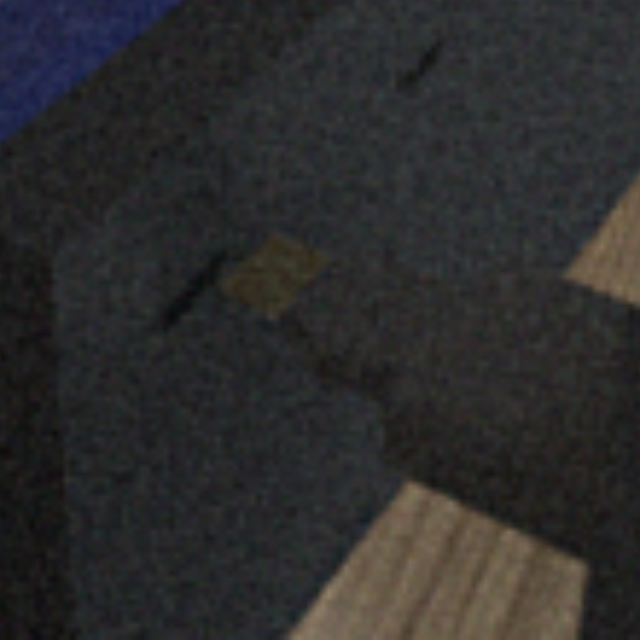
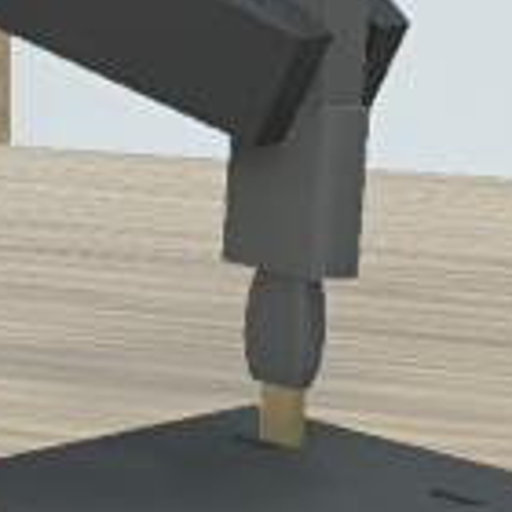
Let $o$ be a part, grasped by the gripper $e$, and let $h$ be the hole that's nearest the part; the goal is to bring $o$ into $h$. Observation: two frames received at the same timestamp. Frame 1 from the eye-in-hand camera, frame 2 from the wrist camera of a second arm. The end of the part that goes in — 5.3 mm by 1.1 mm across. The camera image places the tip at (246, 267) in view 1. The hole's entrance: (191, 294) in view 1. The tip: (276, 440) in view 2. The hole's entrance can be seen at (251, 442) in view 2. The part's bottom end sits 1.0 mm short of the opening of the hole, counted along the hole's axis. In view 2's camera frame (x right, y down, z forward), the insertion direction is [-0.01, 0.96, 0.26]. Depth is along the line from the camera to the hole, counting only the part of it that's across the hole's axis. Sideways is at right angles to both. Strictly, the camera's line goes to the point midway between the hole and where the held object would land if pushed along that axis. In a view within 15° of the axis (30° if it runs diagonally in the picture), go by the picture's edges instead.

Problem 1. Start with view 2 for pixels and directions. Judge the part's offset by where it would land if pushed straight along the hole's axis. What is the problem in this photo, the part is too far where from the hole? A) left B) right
B
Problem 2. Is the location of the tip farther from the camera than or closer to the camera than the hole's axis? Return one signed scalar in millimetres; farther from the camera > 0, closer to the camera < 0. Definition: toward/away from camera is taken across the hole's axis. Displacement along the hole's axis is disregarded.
-3
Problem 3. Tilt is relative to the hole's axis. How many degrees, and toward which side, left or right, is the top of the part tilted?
1.8 degrees, right
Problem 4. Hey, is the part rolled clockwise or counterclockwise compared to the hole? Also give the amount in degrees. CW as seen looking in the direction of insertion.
Can't tell exactly from this view: somewhere between 14.0° clockwise and 14.0° counterclockwise. A closer look or another angle would help.
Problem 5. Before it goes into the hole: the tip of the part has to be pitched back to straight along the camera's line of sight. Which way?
Away from the lens
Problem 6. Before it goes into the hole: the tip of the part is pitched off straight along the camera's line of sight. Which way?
Toward the lens
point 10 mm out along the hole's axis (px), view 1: (326, 361)
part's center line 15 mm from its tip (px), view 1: (449, 355)
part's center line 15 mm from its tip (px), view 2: (288, 271)
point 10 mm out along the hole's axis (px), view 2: (255, 332)
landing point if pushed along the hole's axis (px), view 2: (276, 451)
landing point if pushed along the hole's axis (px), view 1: (233, 261)
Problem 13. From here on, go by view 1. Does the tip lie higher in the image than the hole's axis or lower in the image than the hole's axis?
higher
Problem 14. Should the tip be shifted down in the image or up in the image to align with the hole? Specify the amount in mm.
2 mm down
